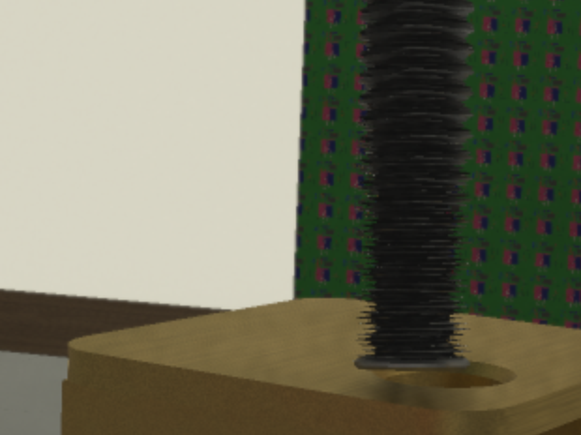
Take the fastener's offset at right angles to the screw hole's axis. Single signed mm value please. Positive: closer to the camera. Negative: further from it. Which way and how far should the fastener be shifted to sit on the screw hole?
-10.2

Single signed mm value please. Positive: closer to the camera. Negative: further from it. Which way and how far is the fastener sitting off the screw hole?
10.2

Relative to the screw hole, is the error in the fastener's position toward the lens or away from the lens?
Toward the lens

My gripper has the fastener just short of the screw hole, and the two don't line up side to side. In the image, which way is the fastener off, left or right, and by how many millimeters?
Left, 5.5 mm

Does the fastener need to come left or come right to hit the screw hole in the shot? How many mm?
Right, 5.5 mm

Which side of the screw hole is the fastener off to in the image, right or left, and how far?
Left, 5.5 mm

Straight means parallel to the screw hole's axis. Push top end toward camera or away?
toward

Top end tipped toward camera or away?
away

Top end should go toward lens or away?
toward

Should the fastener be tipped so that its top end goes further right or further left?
right

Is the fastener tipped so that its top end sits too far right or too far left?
left

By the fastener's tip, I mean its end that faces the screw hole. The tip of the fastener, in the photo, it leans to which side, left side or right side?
right
